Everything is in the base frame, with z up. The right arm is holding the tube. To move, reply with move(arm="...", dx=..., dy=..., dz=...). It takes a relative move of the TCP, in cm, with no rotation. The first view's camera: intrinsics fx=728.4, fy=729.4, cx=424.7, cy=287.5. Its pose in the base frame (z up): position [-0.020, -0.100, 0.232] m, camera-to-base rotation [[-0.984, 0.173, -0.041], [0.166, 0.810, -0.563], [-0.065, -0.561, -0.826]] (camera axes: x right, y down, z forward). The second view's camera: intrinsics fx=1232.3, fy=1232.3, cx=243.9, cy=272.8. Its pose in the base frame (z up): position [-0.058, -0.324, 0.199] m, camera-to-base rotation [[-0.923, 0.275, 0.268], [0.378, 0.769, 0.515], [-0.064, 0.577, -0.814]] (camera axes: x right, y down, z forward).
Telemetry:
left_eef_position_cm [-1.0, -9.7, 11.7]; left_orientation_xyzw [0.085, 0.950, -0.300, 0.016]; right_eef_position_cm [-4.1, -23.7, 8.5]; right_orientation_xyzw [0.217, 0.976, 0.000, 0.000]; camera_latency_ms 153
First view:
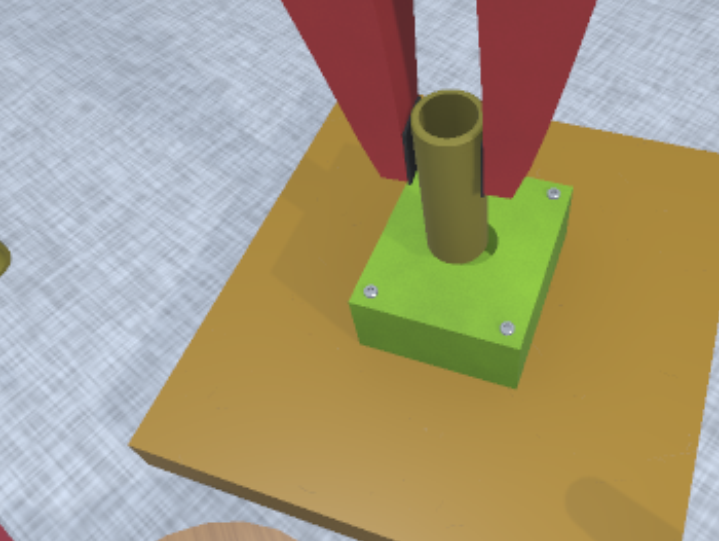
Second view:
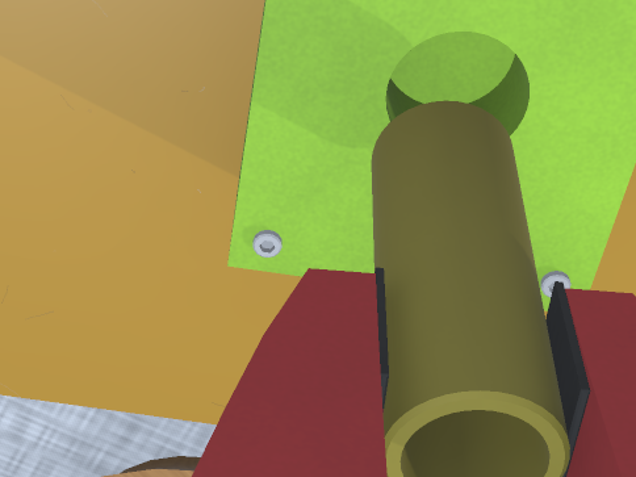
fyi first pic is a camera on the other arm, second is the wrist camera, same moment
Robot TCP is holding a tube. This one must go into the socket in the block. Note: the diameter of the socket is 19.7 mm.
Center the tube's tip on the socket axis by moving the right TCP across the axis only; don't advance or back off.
move(arm="right", dx=-0.4, dy=-0.4, dz=0.0)

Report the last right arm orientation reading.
[0.217, 0.976, 0.000, 0.000]
